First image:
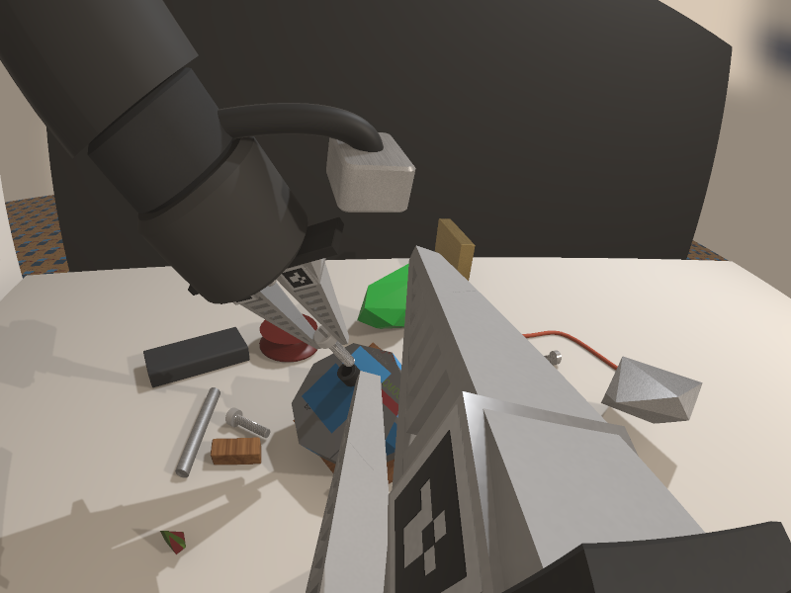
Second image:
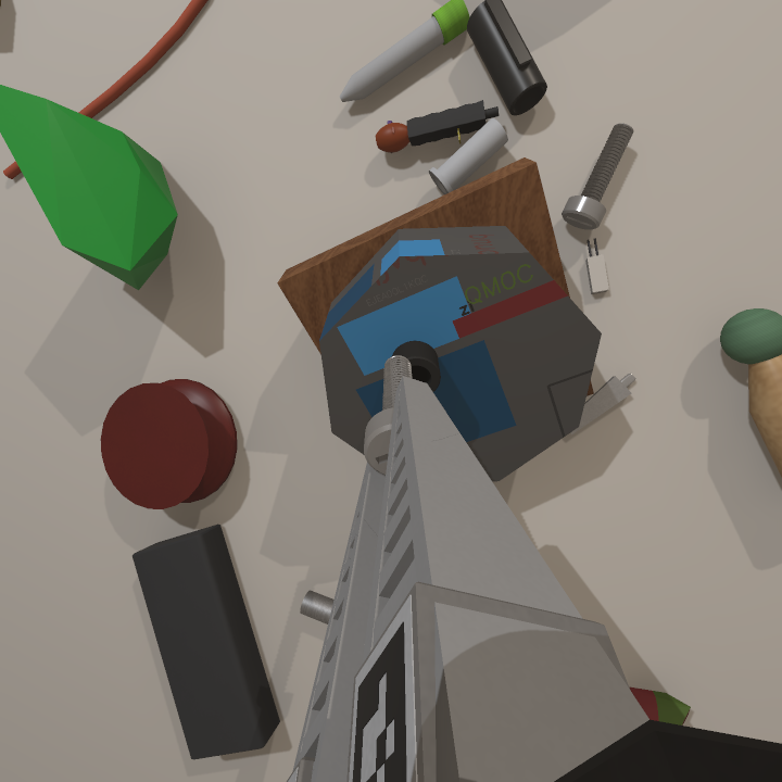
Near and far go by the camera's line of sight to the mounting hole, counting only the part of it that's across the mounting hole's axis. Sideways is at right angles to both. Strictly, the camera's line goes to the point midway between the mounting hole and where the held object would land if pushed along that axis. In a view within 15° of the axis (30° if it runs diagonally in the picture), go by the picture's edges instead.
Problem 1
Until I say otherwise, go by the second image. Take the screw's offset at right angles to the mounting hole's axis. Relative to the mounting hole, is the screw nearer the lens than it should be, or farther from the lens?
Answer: Nearer

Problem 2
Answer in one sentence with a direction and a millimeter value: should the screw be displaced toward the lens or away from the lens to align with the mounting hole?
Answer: It should be displaced 4.5 mm away from the lens.

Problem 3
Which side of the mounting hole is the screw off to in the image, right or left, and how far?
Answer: Left, 5.0 mm

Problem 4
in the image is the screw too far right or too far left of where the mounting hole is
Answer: too far left
